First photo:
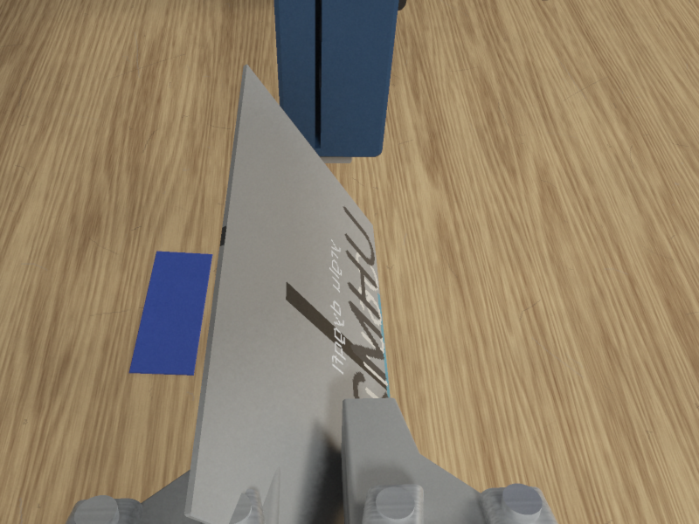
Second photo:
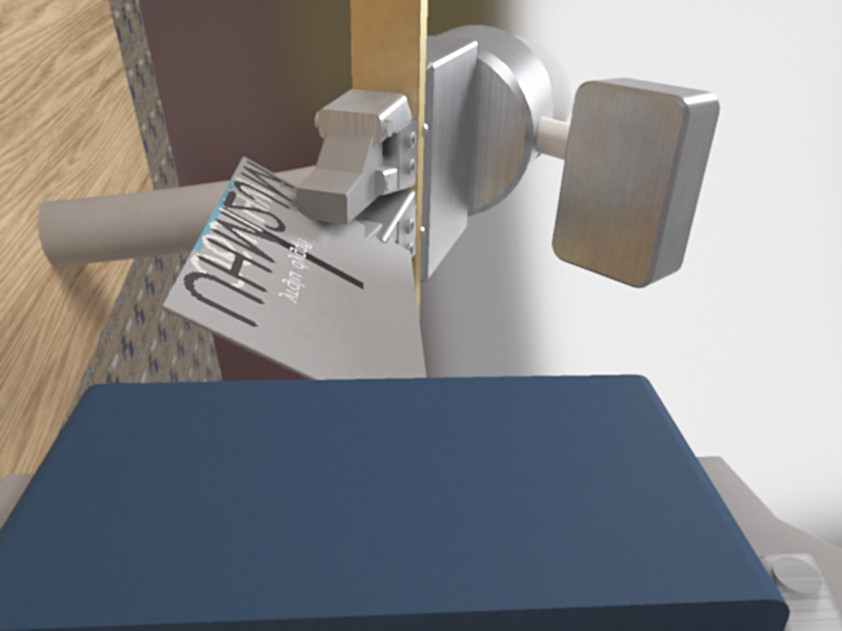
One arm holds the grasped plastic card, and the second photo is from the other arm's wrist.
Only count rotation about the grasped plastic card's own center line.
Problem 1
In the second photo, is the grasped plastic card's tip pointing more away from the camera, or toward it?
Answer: Toward
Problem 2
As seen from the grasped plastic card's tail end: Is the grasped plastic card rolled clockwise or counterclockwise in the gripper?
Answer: Counterclockwise
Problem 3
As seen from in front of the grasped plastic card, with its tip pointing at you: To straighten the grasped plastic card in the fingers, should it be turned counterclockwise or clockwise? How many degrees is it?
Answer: Counterclockwise, 32°
